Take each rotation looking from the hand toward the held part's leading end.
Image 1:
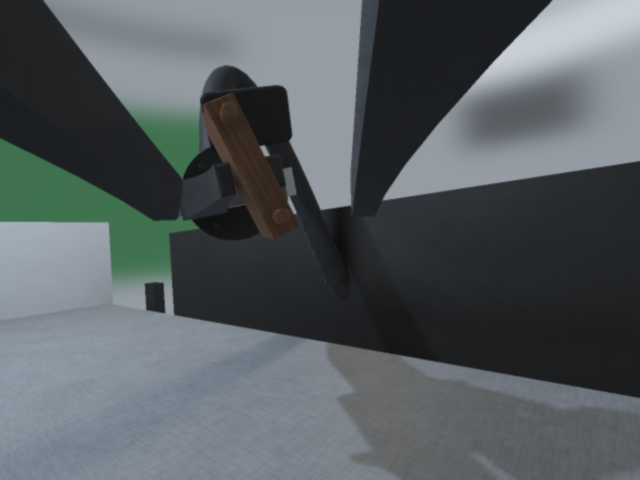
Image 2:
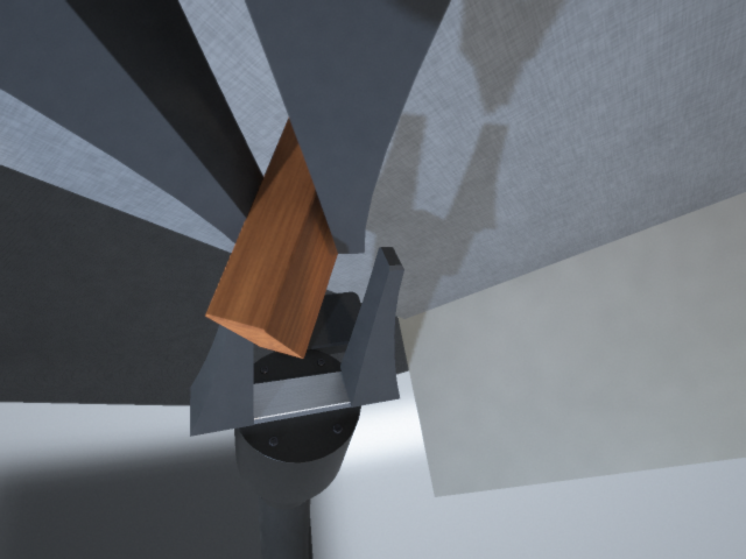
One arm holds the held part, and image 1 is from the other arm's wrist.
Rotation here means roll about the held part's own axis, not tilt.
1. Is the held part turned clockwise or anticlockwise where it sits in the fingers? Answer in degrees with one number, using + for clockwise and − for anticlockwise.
+15.5
